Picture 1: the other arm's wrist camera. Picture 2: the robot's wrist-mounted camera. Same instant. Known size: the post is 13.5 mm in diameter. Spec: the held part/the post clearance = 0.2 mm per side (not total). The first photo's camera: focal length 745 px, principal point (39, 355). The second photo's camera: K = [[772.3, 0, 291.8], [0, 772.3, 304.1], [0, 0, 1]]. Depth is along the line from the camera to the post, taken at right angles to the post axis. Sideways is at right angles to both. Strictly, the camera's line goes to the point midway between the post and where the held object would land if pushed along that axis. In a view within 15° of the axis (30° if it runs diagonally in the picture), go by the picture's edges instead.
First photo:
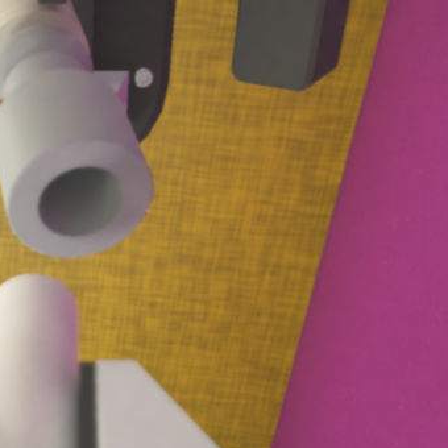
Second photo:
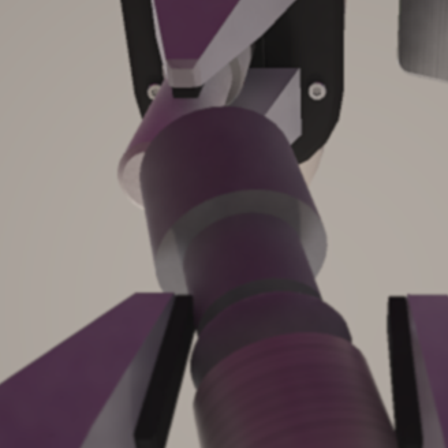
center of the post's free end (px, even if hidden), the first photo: (34, 309)
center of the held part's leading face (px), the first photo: (81, 203)
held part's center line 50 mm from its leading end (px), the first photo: (30, 43)
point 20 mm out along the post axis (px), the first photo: (40, 251)
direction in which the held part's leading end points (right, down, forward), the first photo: [0.17, 0.76, -0.63]
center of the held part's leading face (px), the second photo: (217, 173)
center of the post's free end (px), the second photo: (155, 181)
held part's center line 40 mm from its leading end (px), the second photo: (278, 378)
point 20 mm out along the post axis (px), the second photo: (129, 242)
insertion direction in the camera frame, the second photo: [0.05, -0.58, 0.82]
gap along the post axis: 11.4 mm
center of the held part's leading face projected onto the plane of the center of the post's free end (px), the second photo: (226, 142)
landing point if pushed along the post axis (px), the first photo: (81, 233)

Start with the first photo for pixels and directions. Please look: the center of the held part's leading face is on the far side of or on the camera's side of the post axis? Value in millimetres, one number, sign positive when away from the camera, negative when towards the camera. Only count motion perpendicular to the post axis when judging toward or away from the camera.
-12.9

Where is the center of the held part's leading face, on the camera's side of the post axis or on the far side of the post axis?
camera's side

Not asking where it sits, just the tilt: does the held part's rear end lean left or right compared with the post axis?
left

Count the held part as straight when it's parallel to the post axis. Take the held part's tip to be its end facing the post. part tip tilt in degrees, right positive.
12

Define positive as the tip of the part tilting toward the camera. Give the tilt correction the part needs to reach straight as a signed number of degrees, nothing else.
16

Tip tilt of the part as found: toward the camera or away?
As found, the tip is tilted 16° away from the camera.
